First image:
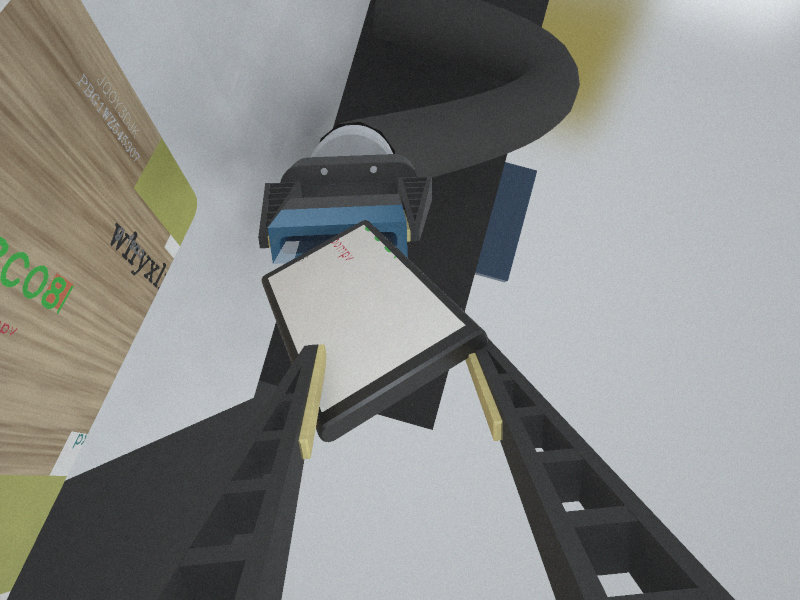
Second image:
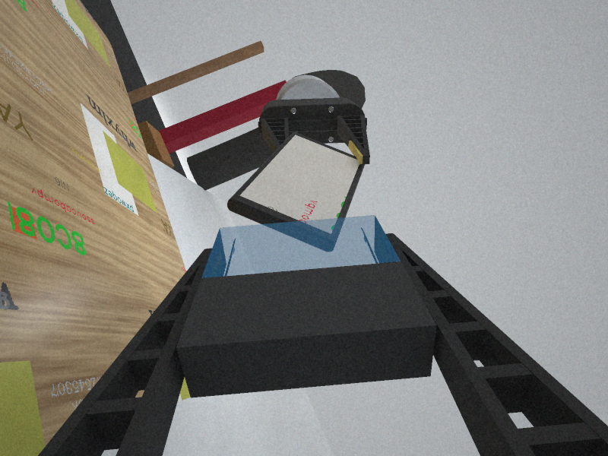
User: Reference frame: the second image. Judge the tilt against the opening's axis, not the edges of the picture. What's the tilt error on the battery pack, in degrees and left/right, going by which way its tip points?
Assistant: 19° left
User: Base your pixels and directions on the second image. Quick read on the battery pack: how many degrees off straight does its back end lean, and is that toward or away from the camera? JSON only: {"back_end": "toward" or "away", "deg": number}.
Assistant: {"back_end": "toward", "deg": 8}
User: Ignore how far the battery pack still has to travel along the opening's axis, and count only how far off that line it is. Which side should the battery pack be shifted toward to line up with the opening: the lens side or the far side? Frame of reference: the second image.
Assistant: the lens side
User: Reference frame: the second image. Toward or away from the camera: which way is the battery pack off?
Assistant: Away from the camera
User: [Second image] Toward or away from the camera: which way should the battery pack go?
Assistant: Toward the camera
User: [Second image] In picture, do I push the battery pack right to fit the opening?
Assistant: Yes
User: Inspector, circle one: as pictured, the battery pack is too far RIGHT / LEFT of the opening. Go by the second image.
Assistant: Left
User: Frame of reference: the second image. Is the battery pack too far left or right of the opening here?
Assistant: left
